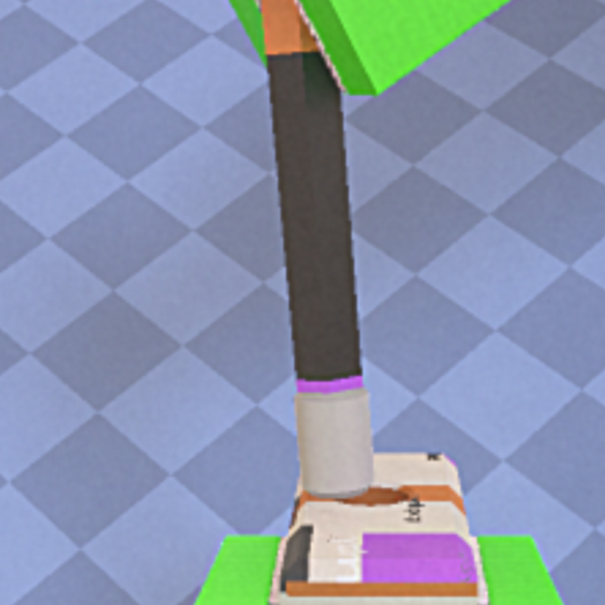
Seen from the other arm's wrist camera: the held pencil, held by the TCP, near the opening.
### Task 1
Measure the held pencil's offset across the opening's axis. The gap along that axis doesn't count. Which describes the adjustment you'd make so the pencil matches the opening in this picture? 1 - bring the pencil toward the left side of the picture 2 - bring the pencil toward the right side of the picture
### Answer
2
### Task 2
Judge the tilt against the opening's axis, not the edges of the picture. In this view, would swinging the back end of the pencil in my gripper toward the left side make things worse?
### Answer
Yes
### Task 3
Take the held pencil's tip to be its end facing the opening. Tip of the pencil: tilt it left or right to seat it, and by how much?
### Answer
Left by 4.0°
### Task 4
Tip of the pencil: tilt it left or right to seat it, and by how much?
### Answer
Left by 4.0°
